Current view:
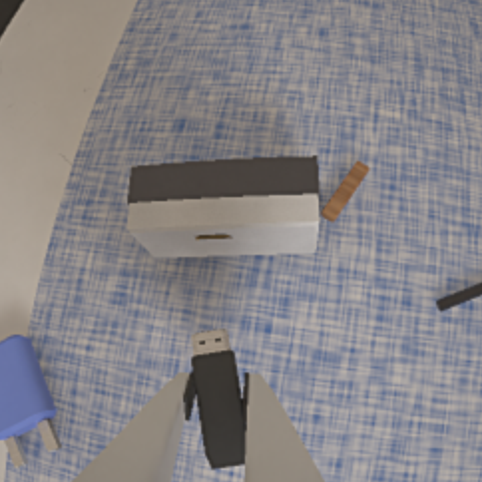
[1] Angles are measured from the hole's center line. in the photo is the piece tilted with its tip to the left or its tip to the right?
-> left

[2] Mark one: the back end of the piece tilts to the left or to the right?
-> right

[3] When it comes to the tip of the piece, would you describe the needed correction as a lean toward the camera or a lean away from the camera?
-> Toward

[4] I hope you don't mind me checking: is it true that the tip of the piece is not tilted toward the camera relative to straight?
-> Yes

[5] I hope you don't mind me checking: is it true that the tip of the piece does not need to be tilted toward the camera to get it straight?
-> No
